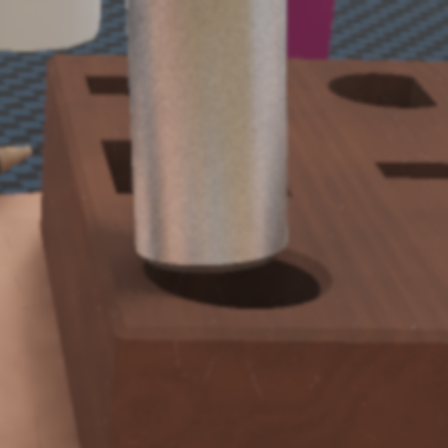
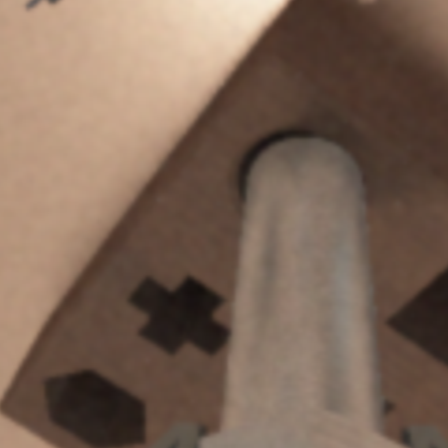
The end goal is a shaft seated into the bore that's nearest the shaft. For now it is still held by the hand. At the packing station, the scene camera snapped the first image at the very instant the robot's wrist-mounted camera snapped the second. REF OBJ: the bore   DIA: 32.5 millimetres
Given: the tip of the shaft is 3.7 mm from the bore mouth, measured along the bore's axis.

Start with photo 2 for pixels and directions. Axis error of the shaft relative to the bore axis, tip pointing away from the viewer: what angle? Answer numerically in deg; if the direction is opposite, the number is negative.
3

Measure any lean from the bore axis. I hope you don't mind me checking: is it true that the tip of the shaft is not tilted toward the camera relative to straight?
Yes

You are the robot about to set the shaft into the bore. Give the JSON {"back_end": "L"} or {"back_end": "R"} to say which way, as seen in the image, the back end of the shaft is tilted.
{"back_end": "R"}

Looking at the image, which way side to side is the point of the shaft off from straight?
Left

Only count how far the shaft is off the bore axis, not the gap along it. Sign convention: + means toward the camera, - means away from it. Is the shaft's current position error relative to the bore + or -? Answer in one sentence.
The error is +.
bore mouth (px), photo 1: x=237, y=272
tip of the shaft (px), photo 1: x=211, y=255
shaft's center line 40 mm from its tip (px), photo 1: x=206, y=43
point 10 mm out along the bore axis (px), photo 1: x=242, y=223
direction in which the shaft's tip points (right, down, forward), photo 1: [0.07, 0.92, 0.38]
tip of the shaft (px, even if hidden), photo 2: x=305, y=183
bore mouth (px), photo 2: x=296, y=190
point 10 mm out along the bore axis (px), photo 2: x=289, y=211
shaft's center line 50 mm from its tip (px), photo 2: x=304, y=310
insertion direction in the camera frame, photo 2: [0.17, -0.57, 0.80]
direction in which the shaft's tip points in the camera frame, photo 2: [0.02, -0.58, 0.82]
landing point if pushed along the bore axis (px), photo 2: x=307, y=176
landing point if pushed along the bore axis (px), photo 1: x=210, y=273
